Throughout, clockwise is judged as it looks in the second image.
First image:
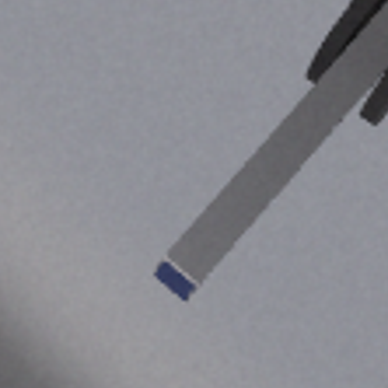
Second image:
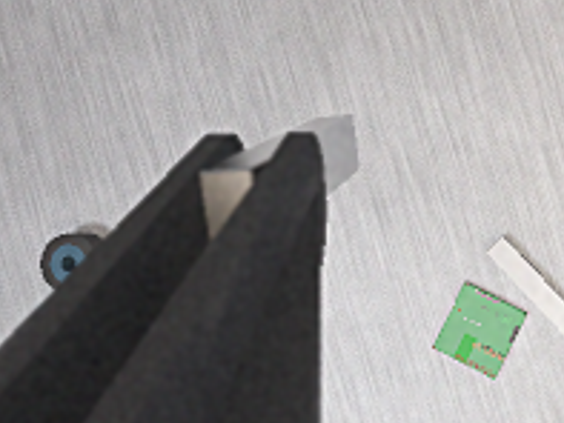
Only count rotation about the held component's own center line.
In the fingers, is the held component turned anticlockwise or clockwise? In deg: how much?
Anticlockwise, 5.5°
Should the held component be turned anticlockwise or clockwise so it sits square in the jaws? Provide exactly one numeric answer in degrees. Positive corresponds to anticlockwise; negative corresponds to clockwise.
-5.5
